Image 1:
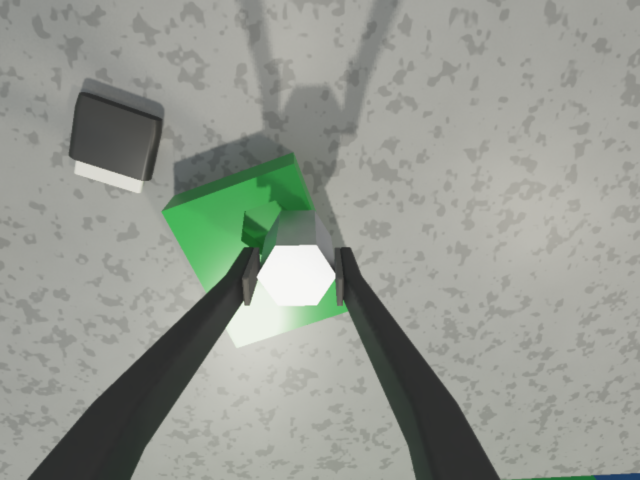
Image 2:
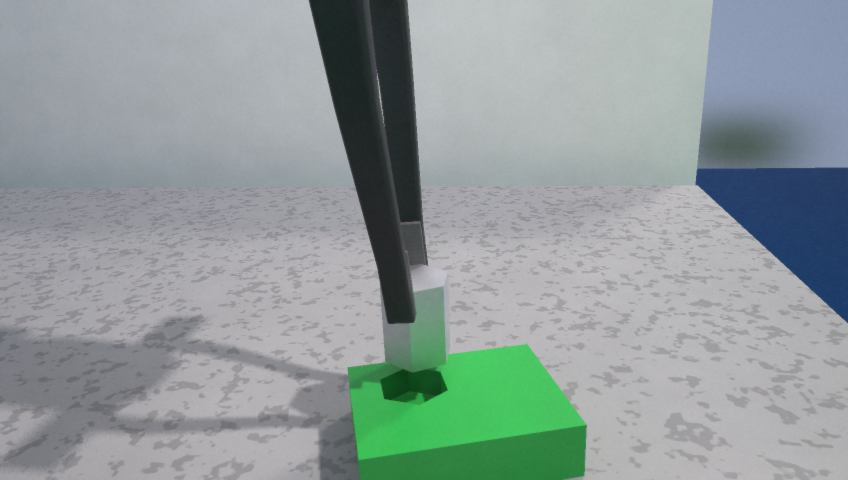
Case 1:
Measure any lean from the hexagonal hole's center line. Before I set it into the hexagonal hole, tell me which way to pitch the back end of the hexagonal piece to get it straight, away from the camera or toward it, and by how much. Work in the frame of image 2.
Away from the camera by 2°
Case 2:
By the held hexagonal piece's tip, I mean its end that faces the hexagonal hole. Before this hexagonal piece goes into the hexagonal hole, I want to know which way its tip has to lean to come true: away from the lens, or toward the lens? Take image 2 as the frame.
Toward the lens
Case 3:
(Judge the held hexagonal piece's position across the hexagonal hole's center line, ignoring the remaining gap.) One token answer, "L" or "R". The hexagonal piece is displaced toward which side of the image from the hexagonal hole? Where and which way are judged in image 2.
R
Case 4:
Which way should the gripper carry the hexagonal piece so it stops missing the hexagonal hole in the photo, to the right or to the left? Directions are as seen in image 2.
It should carry it to the left.
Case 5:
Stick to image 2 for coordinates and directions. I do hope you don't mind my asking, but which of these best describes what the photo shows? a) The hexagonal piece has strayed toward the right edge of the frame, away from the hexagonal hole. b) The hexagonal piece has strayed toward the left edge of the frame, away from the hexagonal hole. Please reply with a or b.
a
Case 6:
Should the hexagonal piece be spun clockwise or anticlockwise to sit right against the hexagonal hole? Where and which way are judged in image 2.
anticlockwise
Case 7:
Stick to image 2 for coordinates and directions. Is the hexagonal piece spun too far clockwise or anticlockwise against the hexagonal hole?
clockwise
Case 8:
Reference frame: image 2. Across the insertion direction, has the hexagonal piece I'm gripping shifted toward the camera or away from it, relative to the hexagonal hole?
It has shifted away from the camera.
